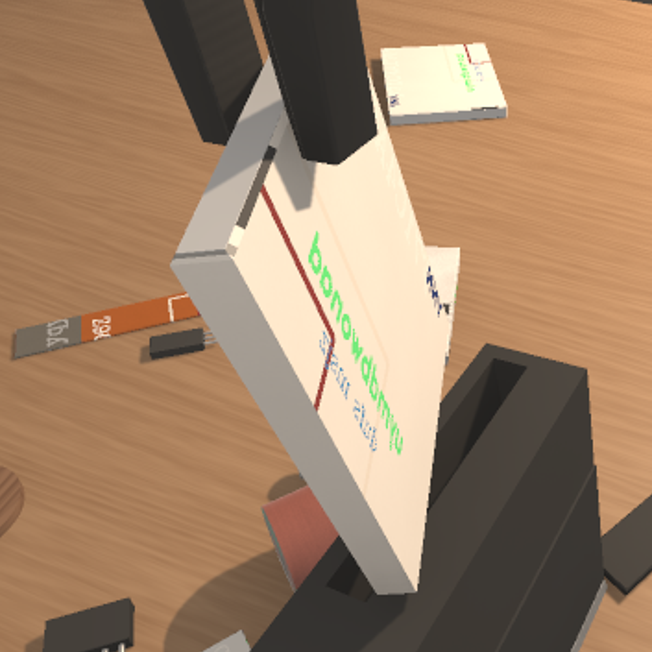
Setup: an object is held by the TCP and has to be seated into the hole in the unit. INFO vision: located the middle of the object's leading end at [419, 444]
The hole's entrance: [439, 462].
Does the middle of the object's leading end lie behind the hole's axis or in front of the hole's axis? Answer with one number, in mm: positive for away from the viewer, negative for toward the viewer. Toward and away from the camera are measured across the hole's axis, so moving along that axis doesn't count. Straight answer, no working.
+2

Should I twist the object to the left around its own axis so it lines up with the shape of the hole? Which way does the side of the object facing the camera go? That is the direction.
yes

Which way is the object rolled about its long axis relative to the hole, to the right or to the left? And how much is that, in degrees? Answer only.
24° right

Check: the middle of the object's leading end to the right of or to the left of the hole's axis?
left

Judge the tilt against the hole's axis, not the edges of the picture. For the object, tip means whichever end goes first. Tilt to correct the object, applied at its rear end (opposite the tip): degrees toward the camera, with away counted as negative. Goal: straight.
-7°

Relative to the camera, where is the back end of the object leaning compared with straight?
Toward the camera

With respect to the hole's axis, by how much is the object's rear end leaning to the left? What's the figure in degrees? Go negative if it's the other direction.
+5

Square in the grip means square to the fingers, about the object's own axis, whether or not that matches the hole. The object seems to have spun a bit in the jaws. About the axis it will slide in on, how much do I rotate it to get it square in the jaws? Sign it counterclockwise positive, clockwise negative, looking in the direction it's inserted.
-24°

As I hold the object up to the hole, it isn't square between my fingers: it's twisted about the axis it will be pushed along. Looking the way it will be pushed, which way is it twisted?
Counterclockwise

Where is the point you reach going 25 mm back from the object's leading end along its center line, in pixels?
[394, 385]

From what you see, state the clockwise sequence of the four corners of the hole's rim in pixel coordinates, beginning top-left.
[493, 357], [527, 366], [365, 602], [325, 585]

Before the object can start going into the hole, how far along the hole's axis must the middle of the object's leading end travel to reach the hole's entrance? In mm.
7 mm

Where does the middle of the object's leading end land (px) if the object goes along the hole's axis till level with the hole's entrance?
[423, 462]
